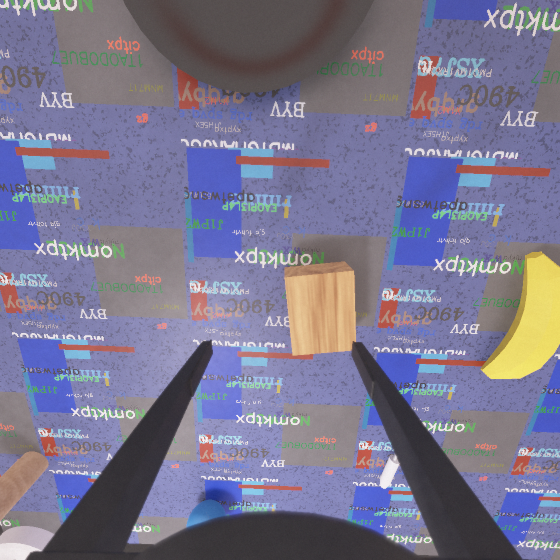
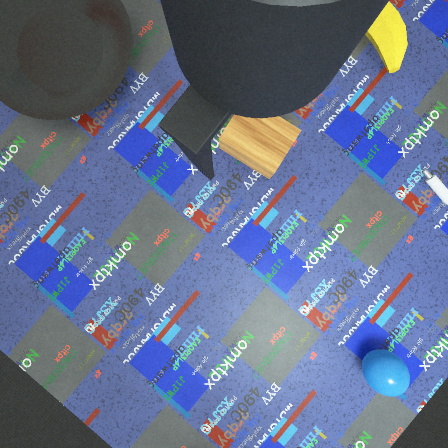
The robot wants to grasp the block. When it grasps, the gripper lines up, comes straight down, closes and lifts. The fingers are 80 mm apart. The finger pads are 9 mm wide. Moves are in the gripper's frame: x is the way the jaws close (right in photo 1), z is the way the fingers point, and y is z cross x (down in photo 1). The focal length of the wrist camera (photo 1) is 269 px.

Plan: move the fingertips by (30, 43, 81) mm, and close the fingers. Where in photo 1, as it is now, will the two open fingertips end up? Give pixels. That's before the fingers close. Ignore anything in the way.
(270, 342) and (359, 343)

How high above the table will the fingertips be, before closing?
9 mm

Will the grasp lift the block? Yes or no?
No
